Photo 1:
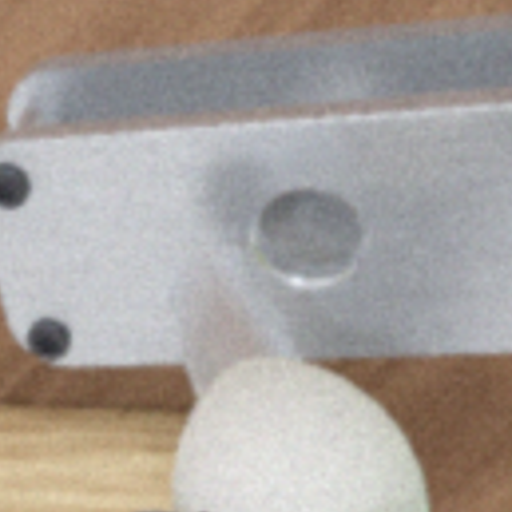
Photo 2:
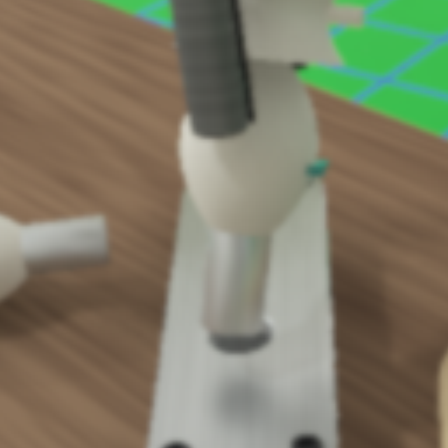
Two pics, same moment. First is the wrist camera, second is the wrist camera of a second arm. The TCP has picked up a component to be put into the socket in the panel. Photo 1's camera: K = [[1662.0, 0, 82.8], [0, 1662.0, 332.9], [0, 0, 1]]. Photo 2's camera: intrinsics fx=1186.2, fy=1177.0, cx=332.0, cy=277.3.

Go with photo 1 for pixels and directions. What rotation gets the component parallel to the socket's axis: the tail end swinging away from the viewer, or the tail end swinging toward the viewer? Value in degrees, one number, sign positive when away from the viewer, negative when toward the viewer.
-2
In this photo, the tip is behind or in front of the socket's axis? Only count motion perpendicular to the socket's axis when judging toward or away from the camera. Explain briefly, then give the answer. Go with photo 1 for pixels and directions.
Photo 1: tip at [211, 283], socket at [308, 238]
Photo 2: tip at [231, 327], socket at [240, 332]
Let g be the gap along the axis, d the offset away from photo 1's camera, and s the offset to the right in photo 1
s ≈ -9.8 mm
In photo 1 it looks 7.4 mm out along the axis: 0.56 g + 0.83 d + 0.04 s = 7.4
In photo 2 it looks 1.2 mm out along the axis: 0.79 g - 0.27 d + 0.55 s = 1.2
Solving: g = 9.4 mm, d = 3.1 mm
Final answer: Behind
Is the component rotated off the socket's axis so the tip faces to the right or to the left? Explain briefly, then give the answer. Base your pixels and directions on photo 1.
Tip at [211, 283]
30 mm back along its center line: [283, 467]
If it were straight, that would be at [164, 448]
The difference has a component of 120.7 px to the right
At about 9.65 px/mm, that's 120.7 / 9.65 = 12.5 mm
Its tail end leans asin(12.5 / 30) = 25° that way, so its tip points to the left
Final answer: Left
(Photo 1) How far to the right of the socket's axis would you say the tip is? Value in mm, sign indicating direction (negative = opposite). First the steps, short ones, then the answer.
Tip at [211, 283], socket at [308, 238]
Gap along the axis ≈ 9.4 mm
Pushed straight in, it lands at [224, 239]
Its miss has a component of 81.1 px to the left
Scale that way ≈ 8.29 px/mm
Offset = 81.1 / 8.29 = 9.8 mm
Final answer: -9.8
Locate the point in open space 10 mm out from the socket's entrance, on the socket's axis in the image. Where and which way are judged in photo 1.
[297, 286]
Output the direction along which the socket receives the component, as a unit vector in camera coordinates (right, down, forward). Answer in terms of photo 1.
[0.22, -0.60, 0.77]
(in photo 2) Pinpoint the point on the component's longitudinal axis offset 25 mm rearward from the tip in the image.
[244, 200]
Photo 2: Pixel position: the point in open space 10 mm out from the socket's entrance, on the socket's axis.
[236, 293]
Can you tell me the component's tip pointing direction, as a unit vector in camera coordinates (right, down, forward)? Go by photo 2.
[-0.11, 0.97, 0.22]
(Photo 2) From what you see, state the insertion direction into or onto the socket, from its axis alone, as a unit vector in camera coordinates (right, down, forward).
[0.05, 0.81, 0.58]
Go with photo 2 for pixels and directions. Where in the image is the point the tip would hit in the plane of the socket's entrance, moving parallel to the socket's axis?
[236, 364]
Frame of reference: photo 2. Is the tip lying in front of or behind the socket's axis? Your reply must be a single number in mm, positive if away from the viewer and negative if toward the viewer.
-10.1
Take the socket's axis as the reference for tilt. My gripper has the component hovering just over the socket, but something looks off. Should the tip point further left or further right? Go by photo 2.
Further right.
